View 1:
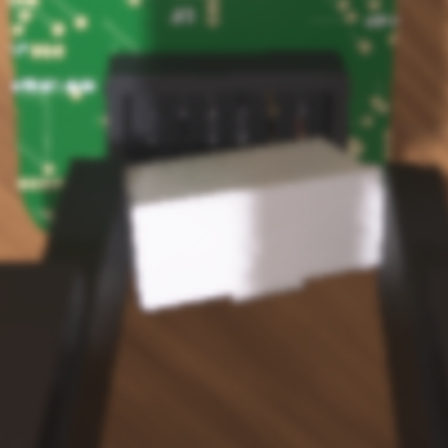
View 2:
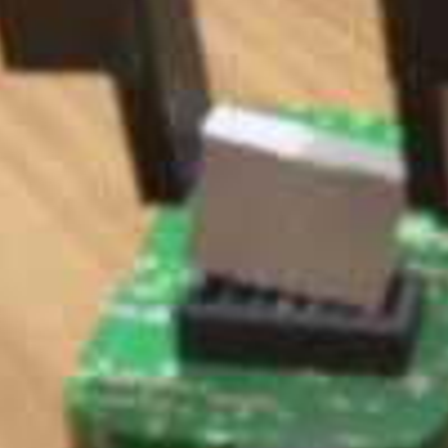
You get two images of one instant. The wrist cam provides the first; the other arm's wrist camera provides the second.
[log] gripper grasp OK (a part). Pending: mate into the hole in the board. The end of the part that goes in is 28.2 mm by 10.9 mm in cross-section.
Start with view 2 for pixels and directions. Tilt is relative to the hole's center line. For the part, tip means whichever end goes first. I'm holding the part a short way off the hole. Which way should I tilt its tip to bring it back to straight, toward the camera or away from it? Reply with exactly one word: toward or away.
away

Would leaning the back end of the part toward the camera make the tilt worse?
No

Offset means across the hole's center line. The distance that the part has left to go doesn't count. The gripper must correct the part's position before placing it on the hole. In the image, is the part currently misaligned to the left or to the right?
To the left

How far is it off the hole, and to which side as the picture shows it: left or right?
2 mm to the left

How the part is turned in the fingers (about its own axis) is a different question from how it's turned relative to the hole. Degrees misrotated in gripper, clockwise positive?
-6°

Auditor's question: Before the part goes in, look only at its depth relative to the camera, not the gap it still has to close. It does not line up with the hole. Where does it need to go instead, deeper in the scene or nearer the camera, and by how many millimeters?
Deeper in the scene, 6 mm

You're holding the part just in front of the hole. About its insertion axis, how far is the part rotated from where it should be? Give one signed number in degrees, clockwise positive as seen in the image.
-3°

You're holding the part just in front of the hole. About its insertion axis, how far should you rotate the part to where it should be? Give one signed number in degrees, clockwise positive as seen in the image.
+3°

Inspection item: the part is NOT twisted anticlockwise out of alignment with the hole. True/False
False

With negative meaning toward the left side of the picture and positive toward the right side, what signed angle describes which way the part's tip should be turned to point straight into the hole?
+14°

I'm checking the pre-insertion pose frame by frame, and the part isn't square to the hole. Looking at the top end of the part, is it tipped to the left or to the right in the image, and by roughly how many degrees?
To the right, about 14°
